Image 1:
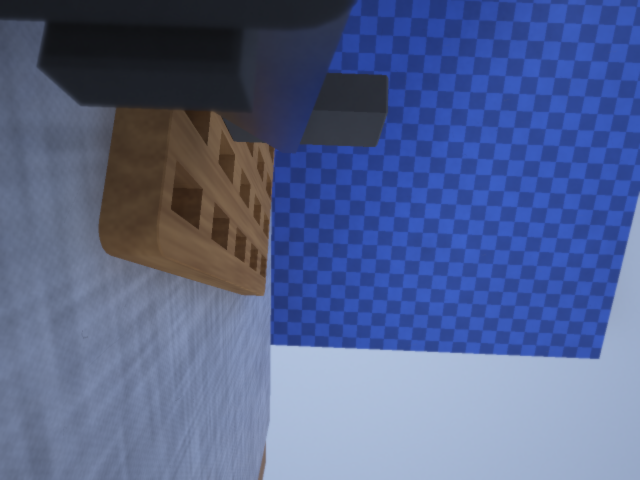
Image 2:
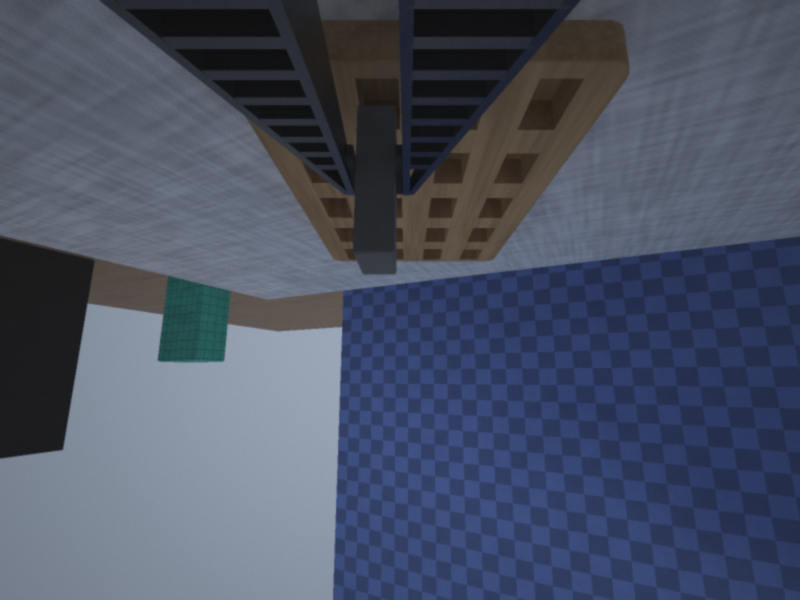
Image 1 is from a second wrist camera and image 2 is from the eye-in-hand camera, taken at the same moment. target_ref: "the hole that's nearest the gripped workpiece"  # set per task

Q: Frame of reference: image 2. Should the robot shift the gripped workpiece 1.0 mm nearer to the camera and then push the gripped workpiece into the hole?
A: No. That move goes the wrong way. Move the gripped workpiece 1.0 mm further from the camera. Then push it straight in.
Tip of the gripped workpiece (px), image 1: (226, 108)
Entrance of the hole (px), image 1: (198, 108)
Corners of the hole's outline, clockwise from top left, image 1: (187, 63), (211, 108), (207, 146), (182, 108)
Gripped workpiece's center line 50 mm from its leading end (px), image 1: (376, 113)
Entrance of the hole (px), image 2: (379, 106)
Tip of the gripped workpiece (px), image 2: (379, 127)
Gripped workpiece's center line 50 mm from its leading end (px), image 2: (376, 259)
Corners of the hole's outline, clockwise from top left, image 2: (354, 78), (399, 78), (400, 129), (363, 129)
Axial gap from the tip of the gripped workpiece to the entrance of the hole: 9.6 mm
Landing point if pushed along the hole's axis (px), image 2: (379, 104)
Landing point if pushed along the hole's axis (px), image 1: (197, 106)

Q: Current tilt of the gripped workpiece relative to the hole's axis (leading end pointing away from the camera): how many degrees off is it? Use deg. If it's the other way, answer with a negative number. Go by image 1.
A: 0
